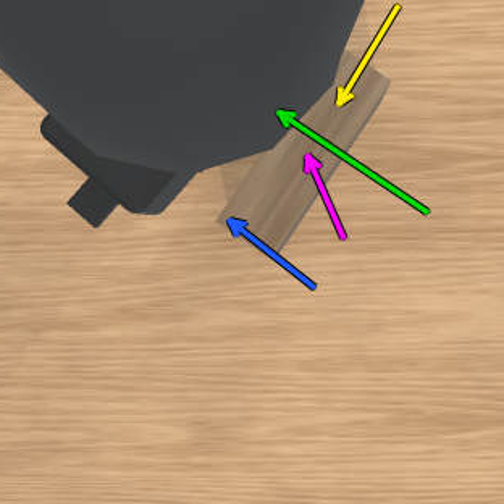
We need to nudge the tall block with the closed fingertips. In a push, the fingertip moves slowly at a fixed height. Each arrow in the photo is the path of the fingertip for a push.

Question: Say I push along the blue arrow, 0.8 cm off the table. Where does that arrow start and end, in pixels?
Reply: From [313, 286] to [230, 221]

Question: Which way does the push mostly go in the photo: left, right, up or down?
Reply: left

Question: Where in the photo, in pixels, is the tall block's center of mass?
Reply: [304, 157]

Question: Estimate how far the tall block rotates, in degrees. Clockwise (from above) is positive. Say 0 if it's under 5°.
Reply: 25
